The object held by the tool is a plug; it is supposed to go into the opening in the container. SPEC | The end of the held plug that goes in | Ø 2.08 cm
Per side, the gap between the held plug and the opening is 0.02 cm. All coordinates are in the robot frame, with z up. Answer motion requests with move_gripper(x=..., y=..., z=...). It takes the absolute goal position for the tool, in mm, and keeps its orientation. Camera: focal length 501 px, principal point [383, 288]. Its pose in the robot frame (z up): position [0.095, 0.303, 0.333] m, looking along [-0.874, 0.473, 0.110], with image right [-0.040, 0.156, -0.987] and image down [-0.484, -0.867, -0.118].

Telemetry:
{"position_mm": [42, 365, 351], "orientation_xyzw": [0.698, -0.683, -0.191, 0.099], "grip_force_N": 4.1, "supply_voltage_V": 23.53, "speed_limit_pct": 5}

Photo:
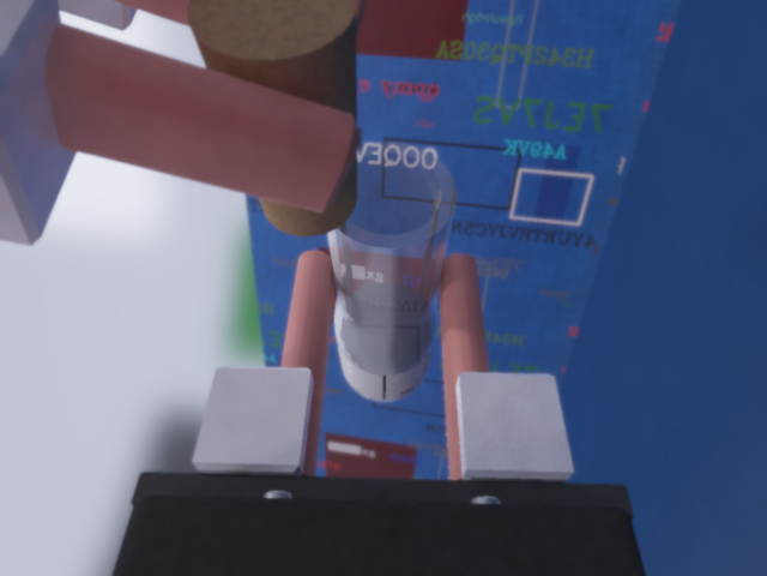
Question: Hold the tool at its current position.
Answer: move_gripper(x=42, y=365, z=351)
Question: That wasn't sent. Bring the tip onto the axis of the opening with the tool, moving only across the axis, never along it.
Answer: move_gripper(x=41, y=369, z=335)
